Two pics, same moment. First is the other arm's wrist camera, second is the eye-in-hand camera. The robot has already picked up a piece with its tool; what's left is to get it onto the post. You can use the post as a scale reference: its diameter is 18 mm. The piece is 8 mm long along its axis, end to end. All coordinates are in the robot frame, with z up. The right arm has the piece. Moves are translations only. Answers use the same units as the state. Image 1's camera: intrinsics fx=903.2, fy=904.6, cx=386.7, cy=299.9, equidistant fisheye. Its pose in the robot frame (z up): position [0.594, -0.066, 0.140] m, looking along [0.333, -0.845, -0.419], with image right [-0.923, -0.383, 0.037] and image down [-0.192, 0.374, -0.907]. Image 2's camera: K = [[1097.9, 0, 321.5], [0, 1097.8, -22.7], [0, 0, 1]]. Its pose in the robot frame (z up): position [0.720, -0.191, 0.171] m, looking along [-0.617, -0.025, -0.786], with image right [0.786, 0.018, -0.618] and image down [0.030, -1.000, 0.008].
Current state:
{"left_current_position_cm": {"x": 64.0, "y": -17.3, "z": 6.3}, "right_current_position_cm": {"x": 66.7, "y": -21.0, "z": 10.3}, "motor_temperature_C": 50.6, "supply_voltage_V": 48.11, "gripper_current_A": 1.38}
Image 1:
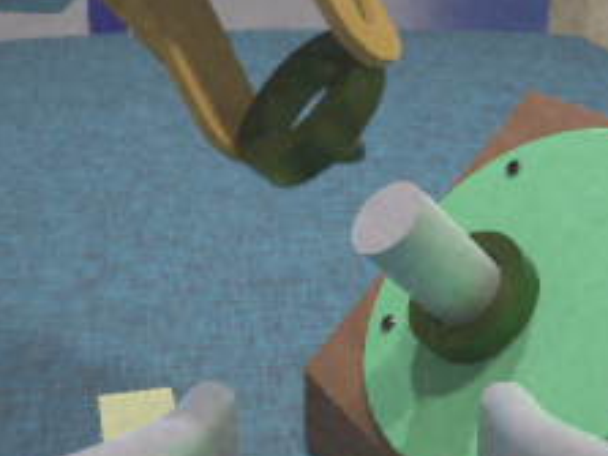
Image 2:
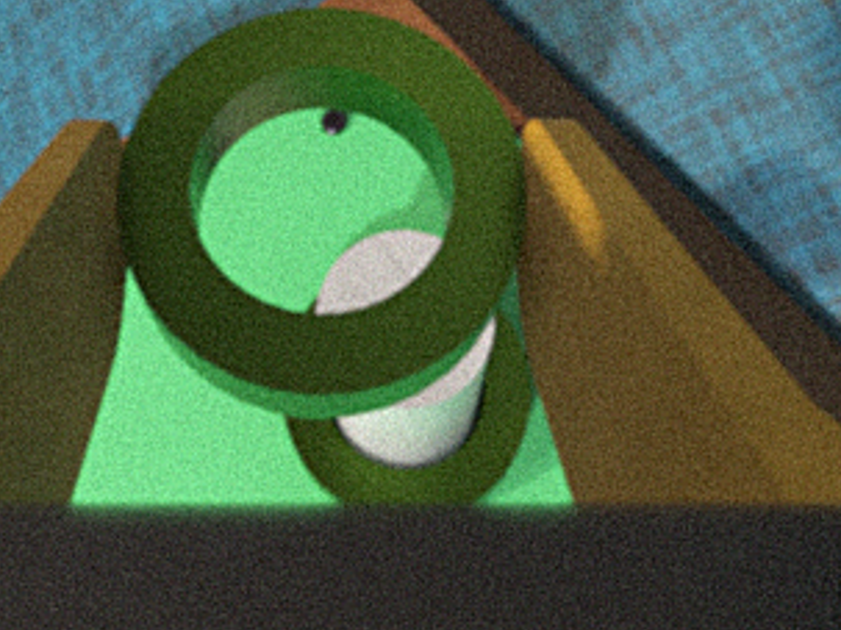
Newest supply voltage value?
48.11 V
